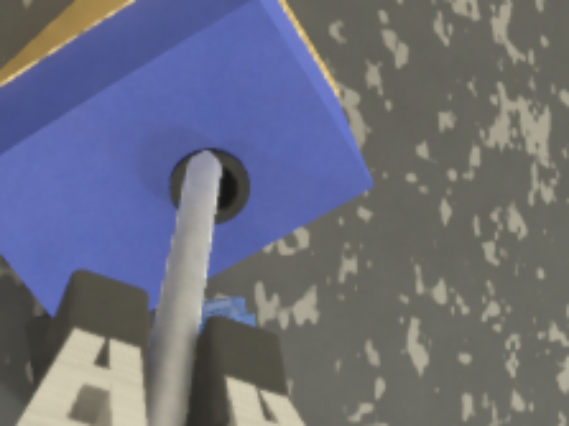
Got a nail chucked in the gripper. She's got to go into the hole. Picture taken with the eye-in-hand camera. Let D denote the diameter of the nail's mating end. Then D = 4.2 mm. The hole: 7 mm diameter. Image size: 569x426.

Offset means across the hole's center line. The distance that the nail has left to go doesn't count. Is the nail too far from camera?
No

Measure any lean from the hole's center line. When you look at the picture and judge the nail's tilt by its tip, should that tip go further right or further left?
The tip should go further left.

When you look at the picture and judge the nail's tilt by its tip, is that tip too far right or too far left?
The tip is too far right.

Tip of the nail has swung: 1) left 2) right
2

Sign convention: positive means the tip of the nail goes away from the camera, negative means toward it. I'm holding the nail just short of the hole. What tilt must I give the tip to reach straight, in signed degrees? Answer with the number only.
-3
